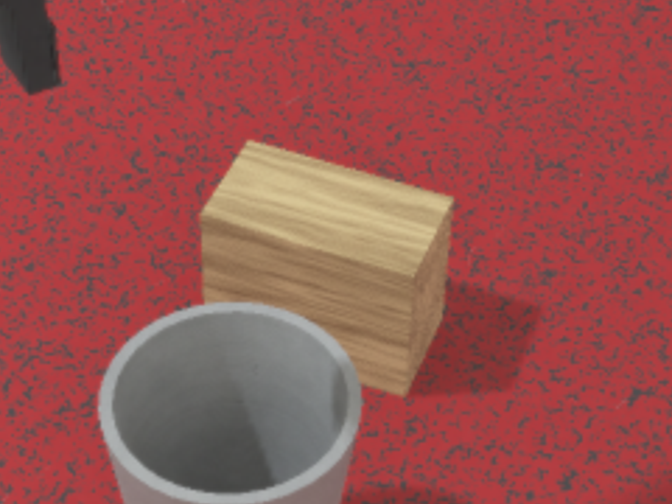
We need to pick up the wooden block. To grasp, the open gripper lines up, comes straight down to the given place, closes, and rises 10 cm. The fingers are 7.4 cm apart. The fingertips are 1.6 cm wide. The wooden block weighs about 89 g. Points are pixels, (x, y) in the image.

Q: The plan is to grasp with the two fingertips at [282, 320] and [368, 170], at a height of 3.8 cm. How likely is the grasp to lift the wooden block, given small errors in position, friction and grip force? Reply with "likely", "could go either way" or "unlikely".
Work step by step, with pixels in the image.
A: Way in: clear.
The fingers overlap it by 1.8 cm from their tips.
Width at the pads: 3.7 cm
Once gripped, the pads press on it head-on.
Weight: about 89 g
Center of mass: [326, 268], 0.1 cm horizontally from the middle of where it's gripped
The pads can hold that.
Answer: likely
